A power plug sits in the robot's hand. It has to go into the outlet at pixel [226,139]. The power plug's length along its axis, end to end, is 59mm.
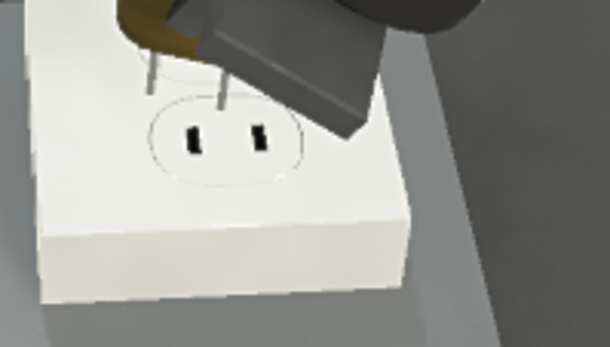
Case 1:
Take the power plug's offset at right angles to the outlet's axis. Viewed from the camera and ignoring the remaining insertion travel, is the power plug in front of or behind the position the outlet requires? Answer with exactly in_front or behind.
in_front

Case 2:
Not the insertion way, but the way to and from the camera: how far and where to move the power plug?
17.4 mm farther from the camera

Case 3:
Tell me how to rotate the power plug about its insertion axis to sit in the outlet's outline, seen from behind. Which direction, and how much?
Counterclockwise, 18 degrees

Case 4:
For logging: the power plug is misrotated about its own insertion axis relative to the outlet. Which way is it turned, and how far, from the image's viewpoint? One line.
clockwise 18 degrees

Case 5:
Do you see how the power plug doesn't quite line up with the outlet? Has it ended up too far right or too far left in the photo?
It's ended up too far left.

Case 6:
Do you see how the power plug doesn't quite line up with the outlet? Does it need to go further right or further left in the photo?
It needs to go further right.
